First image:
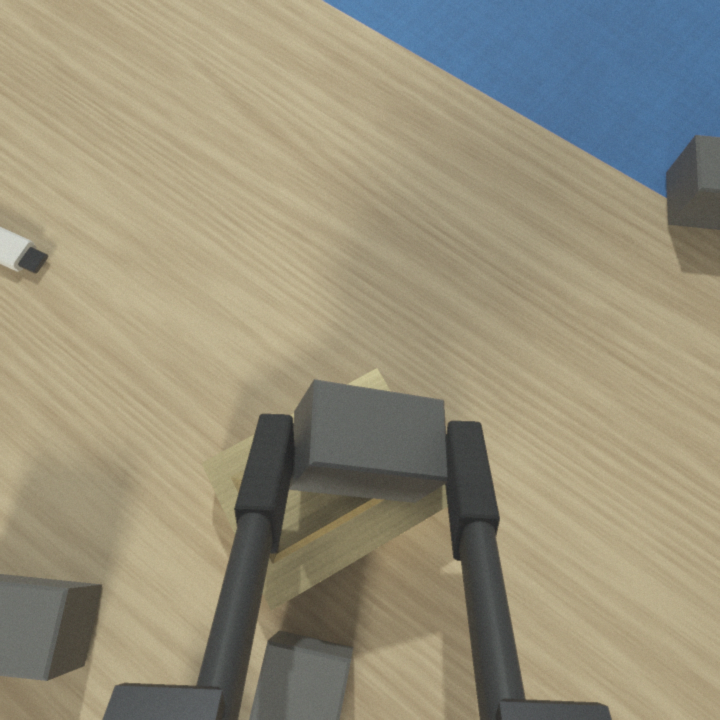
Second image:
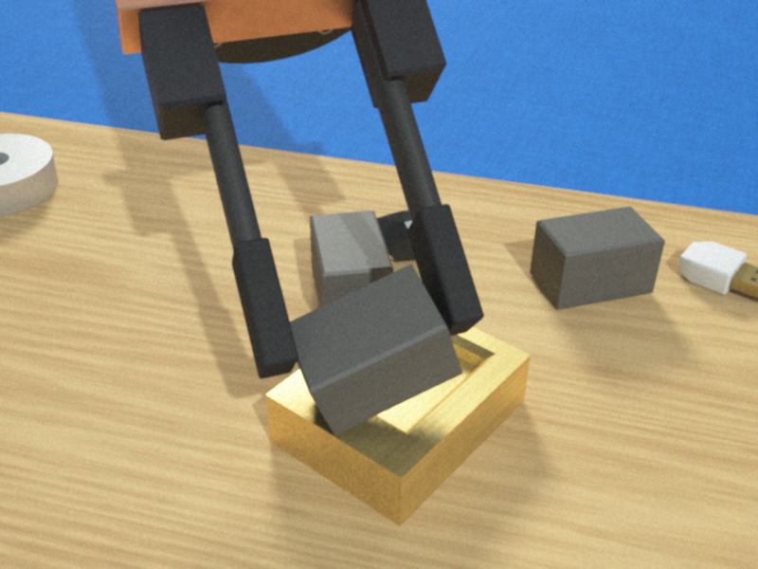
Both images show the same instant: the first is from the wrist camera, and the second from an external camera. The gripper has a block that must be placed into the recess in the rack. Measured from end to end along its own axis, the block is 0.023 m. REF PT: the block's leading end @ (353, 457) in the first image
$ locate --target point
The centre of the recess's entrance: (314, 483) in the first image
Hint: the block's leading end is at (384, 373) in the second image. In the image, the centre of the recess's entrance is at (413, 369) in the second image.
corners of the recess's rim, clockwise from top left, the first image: (239, 479), (351, 418), (390, 487), (275, 553)
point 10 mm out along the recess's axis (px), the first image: (311, 479)
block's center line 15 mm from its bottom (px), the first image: (371, 439)
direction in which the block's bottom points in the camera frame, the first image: [-0.33, 0.45, 0.83]
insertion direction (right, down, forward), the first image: [0.01, 0.31, 0.95]
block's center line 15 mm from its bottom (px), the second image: (369, 342)
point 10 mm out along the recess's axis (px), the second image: (414, 342)
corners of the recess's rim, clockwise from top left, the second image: (337, 386), (419, 321), (486, 354), (406, 426)
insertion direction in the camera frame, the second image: [-0.01, 0.81, 0.59]
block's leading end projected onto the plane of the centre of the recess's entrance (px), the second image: (383, 394)
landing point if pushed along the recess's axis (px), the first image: (354, 461)

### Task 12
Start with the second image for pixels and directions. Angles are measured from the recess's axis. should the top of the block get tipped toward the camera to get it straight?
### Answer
no

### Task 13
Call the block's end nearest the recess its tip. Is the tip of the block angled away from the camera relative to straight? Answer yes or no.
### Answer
yes

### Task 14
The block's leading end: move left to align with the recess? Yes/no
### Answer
no

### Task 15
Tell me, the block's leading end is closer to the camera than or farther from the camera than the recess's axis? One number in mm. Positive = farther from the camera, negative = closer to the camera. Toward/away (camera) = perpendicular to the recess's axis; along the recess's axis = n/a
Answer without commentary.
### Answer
-10.4

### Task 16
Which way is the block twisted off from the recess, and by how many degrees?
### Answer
Clockwise, 31°

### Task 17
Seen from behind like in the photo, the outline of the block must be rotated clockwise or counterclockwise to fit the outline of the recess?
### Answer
counterclockwise
